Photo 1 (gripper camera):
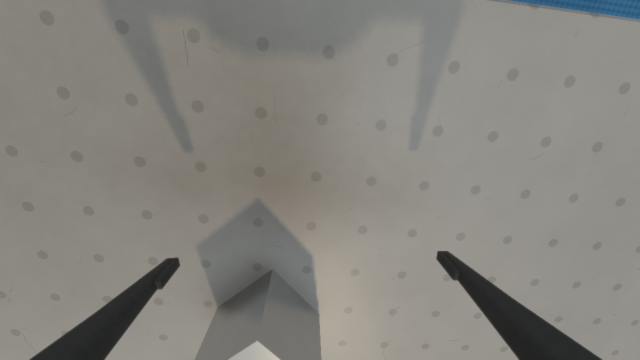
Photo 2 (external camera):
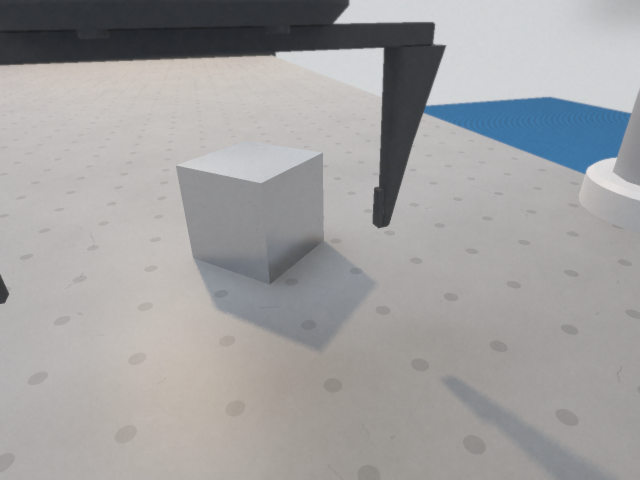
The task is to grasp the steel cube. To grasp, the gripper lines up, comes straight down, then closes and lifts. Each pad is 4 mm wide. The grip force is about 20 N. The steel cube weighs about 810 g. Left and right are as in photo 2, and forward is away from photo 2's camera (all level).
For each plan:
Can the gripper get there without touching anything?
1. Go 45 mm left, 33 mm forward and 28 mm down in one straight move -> No.
